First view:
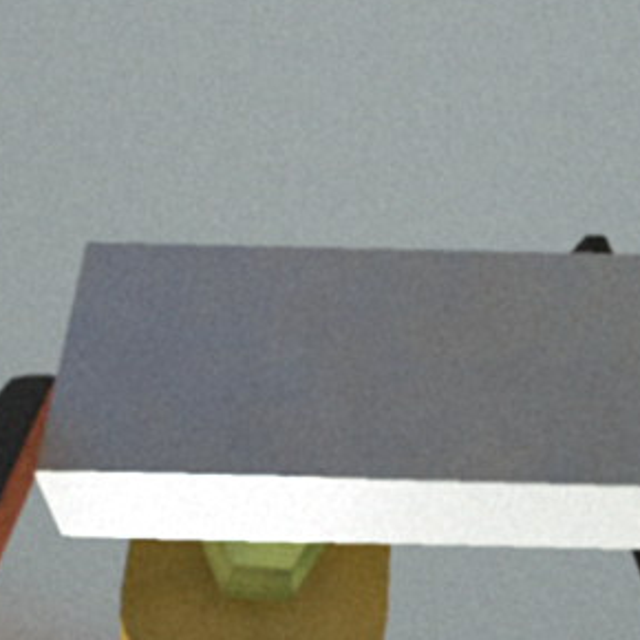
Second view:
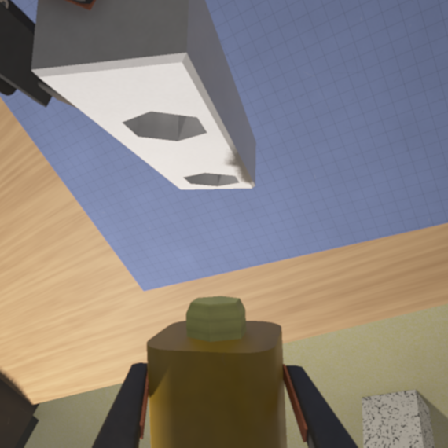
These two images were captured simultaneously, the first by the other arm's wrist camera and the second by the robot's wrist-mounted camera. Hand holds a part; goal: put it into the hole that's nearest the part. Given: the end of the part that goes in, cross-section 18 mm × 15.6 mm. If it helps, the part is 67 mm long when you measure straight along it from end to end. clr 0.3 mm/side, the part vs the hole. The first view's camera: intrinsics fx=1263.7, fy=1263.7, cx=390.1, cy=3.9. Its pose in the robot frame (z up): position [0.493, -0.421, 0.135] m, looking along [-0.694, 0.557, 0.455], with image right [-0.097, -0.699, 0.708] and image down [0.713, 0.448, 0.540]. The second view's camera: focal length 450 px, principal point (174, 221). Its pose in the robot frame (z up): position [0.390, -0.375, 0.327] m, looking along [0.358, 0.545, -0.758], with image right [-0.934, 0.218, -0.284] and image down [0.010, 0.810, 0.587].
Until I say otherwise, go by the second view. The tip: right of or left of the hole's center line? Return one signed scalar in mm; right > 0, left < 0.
+2.3
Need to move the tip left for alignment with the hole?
yes
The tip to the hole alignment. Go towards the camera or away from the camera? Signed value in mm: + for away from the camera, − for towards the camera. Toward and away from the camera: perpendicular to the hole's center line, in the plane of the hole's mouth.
+4.7
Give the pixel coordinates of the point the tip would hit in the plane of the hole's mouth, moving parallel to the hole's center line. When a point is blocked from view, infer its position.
(219, 176)
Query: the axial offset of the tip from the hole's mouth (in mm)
36.5 mm
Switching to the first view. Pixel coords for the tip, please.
(267, 516)
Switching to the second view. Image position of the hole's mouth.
(211, 180)
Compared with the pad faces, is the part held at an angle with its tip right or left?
left
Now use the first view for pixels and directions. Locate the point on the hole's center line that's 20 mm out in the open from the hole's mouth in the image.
(223, 487)
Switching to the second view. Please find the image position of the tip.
(215, 300)
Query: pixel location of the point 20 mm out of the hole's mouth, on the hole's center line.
(209, 244)
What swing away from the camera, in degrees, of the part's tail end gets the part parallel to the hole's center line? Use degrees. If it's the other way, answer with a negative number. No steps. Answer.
-8
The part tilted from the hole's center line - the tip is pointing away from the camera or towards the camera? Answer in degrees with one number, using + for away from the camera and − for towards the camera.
-8
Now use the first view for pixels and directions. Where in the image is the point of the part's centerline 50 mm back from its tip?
(242, 623)
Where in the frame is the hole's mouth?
(207, 412)
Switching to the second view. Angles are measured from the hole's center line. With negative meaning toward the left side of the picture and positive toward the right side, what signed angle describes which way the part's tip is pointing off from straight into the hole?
-4°
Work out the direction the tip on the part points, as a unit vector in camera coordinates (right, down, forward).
[-0.04, -1.00, 0.01]
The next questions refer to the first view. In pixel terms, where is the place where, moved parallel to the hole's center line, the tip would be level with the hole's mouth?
(247, 387)
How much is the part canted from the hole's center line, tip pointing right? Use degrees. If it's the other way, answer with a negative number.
+8
